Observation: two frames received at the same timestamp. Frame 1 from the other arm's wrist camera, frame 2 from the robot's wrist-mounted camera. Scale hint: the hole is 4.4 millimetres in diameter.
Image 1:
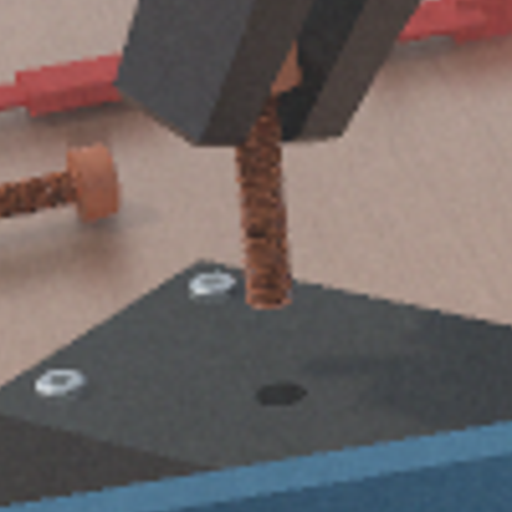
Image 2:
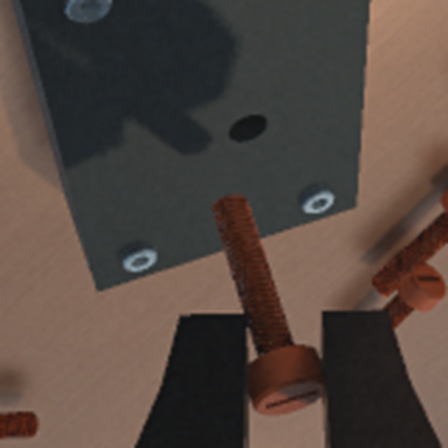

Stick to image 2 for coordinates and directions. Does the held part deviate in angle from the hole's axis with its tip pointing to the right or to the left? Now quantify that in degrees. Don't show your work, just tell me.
5° right

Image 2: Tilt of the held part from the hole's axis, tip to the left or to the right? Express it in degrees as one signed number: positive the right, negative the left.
5

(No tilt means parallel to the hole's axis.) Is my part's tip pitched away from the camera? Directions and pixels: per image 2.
No.

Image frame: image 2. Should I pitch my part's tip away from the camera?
Yes.

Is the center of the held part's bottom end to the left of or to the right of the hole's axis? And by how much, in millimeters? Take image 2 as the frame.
5 mm left

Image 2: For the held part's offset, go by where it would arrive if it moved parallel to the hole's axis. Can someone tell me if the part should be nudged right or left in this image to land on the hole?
It should be nudged right.

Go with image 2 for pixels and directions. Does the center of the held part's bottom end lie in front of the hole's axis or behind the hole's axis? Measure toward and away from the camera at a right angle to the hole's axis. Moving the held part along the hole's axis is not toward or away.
Behind

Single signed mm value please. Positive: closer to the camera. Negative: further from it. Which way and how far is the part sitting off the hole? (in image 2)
-3
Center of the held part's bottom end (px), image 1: (270,301)
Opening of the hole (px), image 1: (280,394)
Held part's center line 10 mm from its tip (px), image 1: (260,187)
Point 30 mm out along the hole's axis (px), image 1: (251,54)
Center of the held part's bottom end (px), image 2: (229,203)
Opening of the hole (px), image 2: (248,128)
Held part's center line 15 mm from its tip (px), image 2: (269,329)
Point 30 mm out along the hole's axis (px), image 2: (357,369)
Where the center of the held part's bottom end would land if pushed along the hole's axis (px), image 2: (210,160)
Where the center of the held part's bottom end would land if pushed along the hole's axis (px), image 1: (275,365)

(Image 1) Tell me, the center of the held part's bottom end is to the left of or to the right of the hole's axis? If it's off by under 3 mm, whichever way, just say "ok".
ok
